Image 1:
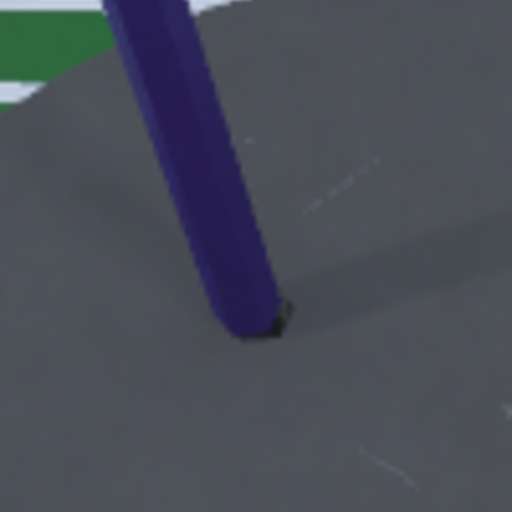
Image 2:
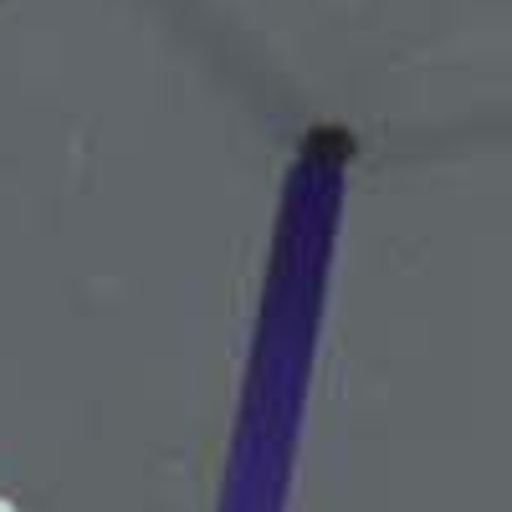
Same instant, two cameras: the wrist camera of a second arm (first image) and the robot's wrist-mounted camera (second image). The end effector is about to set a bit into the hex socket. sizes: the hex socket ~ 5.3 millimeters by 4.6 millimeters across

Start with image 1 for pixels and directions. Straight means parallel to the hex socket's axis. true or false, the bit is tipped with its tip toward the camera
false
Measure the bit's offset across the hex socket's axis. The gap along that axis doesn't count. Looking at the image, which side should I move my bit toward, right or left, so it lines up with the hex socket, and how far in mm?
Right, 0.7 mm
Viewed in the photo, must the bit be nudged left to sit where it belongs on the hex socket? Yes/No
No
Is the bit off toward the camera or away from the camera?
toward the camera
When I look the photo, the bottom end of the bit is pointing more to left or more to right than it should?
right
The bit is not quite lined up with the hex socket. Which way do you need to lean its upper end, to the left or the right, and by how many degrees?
To the right, 7°
